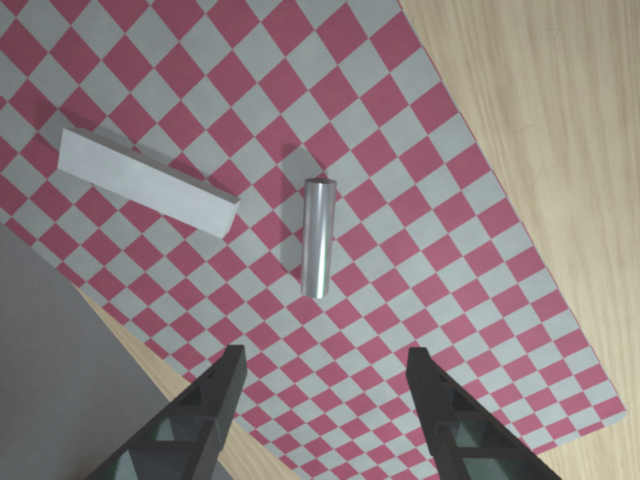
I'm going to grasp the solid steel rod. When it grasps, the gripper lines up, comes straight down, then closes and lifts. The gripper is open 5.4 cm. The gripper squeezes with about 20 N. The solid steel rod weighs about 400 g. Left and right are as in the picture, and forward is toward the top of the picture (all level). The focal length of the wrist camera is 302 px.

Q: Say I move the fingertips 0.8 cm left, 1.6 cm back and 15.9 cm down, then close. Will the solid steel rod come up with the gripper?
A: Yes.

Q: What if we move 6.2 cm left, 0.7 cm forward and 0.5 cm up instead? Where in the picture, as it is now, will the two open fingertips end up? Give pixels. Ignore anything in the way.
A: (47, 349) and (214, 352)

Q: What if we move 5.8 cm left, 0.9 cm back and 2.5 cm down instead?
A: (128, 330) and (253, 332)

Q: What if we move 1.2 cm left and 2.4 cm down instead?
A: (231, 317) and (362, 318)

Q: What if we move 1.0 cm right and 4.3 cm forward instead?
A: (268, 239) and (458, 240)
